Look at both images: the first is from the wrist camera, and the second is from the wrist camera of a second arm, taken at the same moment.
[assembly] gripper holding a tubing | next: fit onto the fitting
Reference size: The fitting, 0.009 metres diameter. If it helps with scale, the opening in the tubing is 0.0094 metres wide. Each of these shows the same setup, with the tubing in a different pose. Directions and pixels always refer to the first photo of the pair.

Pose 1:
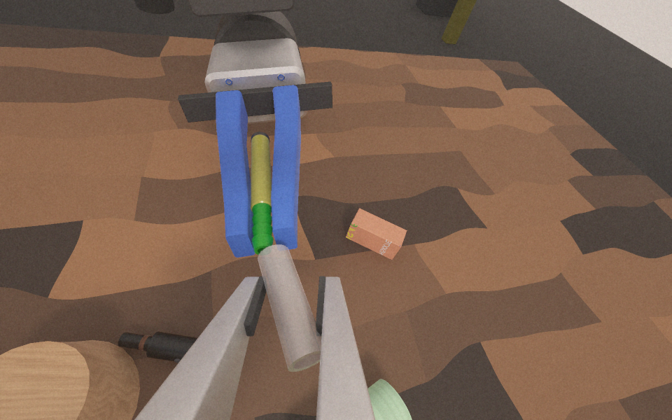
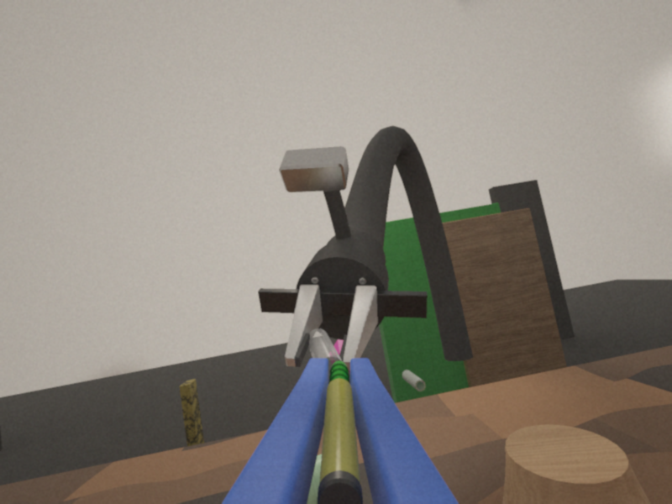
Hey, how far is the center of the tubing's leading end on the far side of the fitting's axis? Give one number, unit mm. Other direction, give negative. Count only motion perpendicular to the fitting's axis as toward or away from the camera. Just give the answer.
0.8
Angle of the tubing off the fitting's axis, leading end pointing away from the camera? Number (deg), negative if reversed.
4.4
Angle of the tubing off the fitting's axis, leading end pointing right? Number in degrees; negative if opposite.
-11.6
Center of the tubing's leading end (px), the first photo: (273, 254)
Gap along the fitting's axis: 1.8 mm

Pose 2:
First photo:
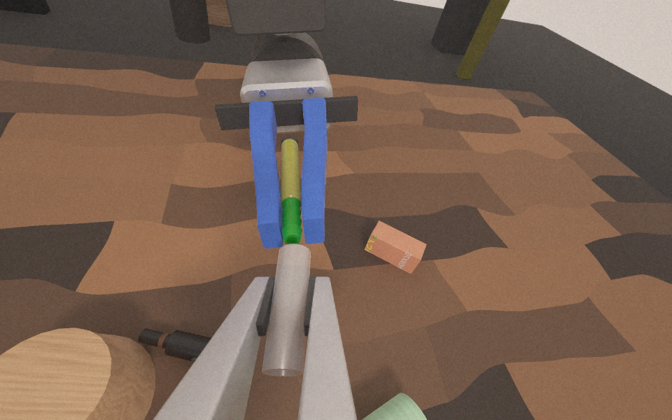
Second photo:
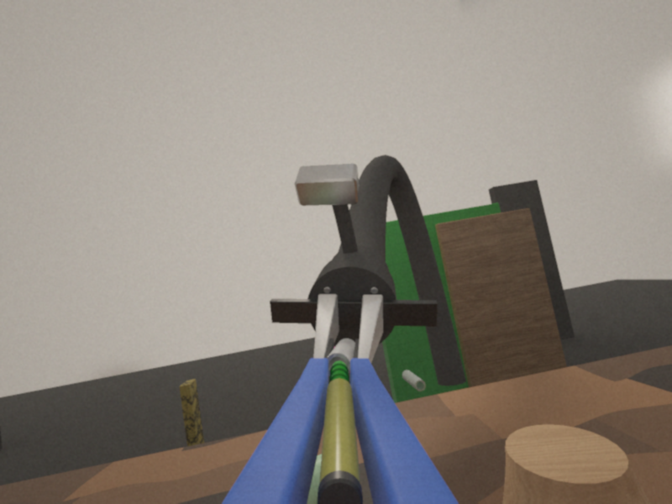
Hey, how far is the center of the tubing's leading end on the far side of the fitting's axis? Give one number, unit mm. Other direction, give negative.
1.1
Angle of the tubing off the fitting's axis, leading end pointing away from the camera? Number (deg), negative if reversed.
-8.3
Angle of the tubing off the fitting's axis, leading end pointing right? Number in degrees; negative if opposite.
6.7
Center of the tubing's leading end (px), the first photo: (295, 251)
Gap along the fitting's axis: 5.4 mm
